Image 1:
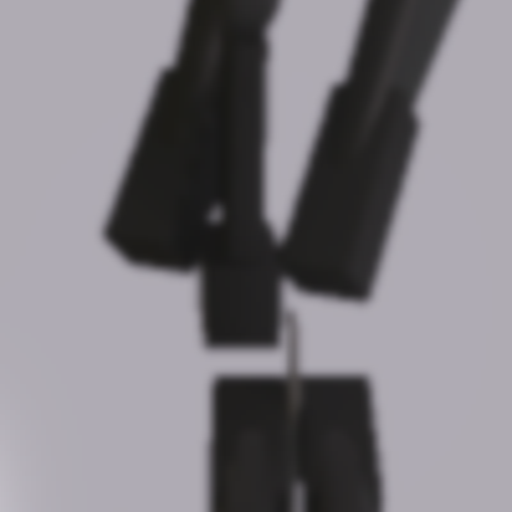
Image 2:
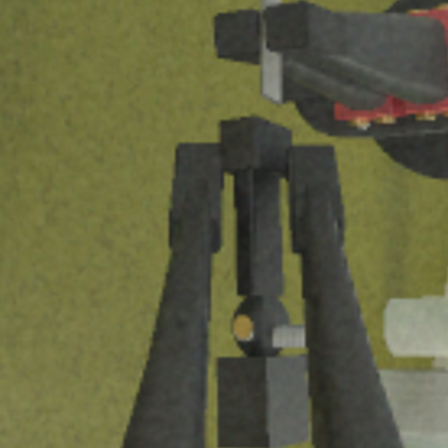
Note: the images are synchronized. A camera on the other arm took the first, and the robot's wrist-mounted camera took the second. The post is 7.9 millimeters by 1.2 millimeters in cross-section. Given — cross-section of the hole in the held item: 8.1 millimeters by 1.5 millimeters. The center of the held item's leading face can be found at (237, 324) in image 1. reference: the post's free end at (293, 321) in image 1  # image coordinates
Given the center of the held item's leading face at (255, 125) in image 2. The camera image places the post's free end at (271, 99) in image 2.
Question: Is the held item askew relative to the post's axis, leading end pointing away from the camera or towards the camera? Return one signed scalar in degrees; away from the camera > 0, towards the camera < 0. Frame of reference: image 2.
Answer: -1
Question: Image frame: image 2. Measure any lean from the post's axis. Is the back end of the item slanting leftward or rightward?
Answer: It slants rightward.
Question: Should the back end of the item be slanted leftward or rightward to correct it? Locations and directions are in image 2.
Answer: It should be slanted leftward.
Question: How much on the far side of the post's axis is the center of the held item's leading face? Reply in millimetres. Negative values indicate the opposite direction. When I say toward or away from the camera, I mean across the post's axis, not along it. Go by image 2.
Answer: 9.4
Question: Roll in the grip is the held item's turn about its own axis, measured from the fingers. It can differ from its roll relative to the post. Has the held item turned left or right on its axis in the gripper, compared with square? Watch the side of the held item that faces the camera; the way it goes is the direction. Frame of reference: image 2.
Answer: Left
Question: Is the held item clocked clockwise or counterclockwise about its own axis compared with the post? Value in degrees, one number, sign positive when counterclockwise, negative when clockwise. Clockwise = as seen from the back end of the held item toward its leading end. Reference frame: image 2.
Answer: 5
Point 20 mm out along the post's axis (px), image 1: (294, 156)
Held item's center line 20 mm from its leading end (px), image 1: (241, 152)
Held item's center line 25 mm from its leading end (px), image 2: (259, 253)
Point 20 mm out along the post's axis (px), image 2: (270, 205)
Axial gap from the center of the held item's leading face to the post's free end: 2.6 mm
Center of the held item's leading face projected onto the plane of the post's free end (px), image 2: (255, 112)
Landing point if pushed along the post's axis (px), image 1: (237, 345)
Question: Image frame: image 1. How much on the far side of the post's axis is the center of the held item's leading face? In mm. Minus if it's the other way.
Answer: -7.5
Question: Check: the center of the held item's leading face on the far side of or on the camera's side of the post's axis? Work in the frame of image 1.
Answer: Camera's side
